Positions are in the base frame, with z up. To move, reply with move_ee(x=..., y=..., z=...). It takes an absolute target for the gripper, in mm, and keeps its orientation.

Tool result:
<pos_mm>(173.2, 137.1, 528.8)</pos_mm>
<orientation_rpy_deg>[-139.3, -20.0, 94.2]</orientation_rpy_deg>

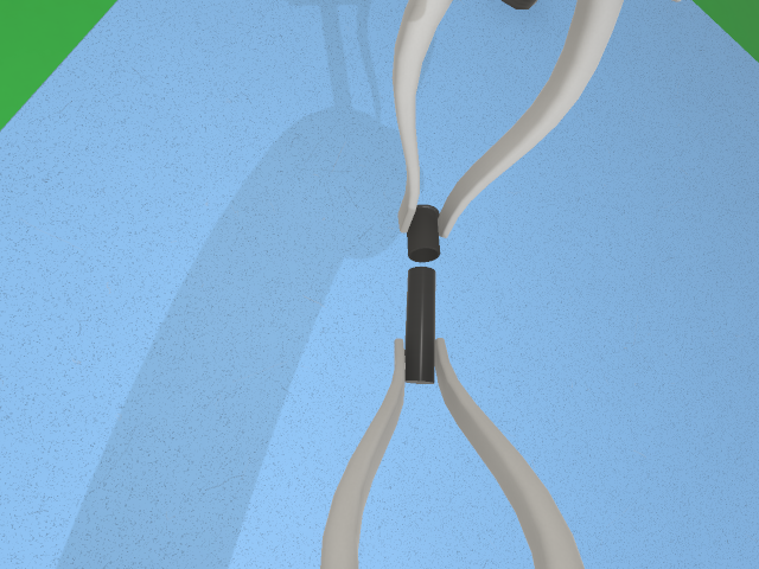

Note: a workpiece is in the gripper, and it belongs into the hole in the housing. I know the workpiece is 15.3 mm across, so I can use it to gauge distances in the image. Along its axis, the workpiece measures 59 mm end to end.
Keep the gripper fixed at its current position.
move_ee(x=173.2, y=137.1, z=528.8)
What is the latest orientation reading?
[-139.3, -20.0, 94.2]
